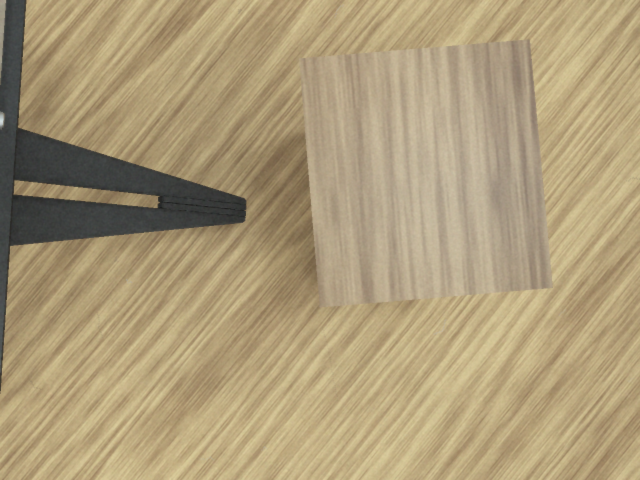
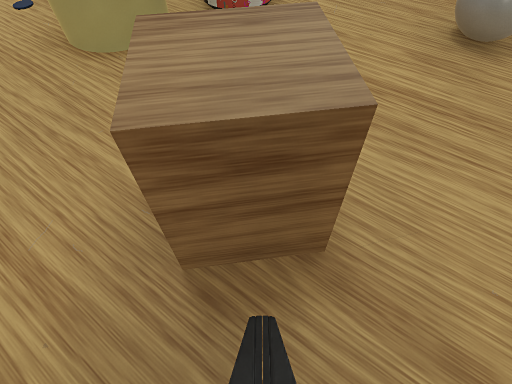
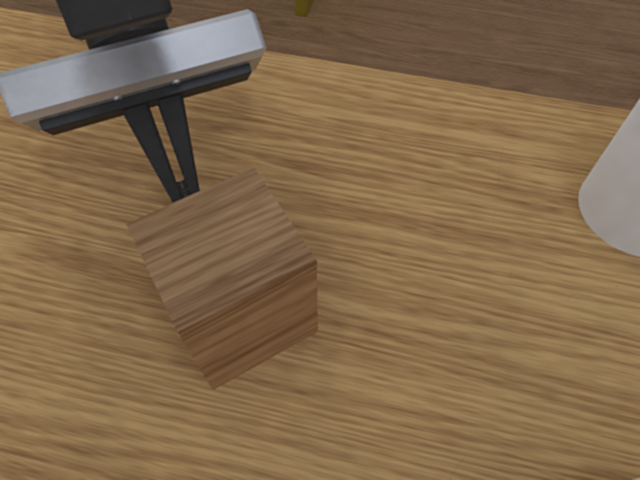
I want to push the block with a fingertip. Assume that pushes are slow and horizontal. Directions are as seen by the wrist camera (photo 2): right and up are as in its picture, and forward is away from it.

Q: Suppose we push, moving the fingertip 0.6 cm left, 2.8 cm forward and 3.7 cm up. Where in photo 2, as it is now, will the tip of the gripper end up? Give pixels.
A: [248, 220]

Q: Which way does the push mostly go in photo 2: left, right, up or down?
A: up

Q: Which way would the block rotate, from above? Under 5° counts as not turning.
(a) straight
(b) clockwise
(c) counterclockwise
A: a

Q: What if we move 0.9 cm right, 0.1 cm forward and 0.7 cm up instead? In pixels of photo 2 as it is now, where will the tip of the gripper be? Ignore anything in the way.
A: [284, 302]

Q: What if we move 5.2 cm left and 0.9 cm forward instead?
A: [137, 311]

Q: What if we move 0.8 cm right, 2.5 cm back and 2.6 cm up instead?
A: [289, 268]

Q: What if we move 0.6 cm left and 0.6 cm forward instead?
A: [248, 313]
